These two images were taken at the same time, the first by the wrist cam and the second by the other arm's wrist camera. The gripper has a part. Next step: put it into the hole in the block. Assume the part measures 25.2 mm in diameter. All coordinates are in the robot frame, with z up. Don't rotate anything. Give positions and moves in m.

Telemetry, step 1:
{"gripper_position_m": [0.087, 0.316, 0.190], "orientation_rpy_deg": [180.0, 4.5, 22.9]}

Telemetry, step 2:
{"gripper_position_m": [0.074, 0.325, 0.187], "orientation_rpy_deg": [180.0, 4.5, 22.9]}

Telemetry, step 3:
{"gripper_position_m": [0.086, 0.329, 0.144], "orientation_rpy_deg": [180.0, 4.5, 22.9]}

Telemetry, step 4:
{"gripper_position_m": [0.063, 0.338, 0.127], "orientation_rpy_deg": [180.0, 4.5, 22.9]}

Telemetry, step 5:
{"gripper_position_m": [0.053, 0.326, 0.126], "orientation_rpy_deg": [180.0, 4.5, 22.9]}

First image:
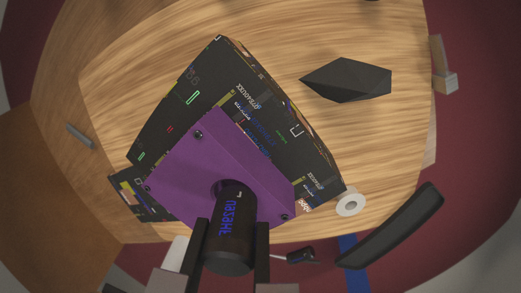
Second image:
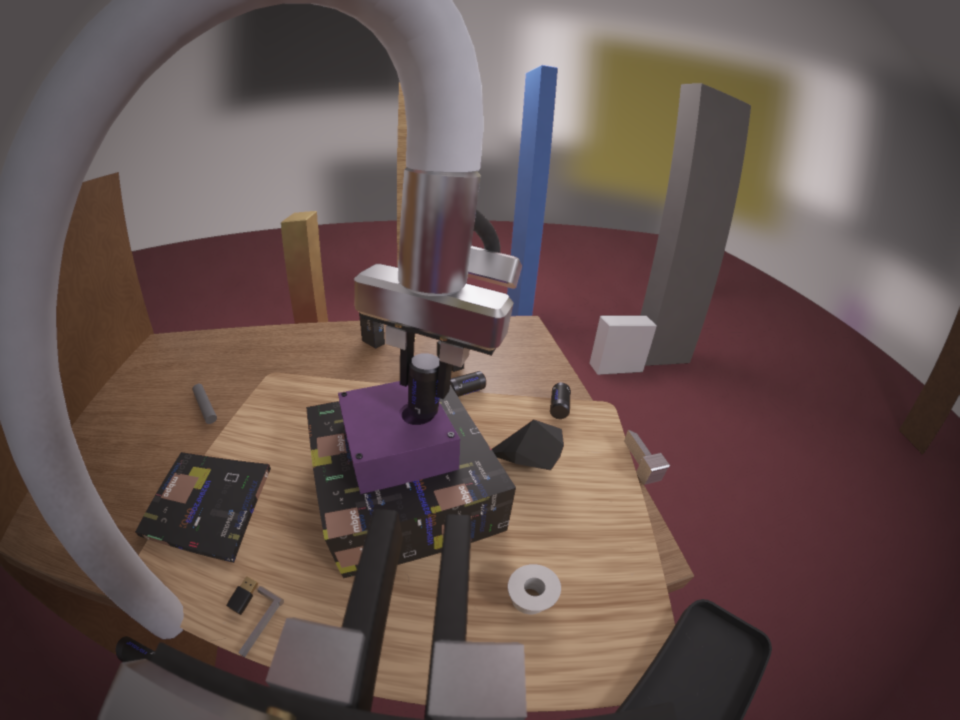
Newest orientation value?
[180.0, 4.5, 22.9]
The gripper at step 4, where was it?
[0.063, 0.338, 0.127]
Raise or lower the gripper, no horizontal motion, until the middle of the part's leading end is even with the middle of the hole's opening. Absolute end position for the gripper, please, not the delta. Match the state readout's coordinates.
[0.053, 0.326, 0.123]
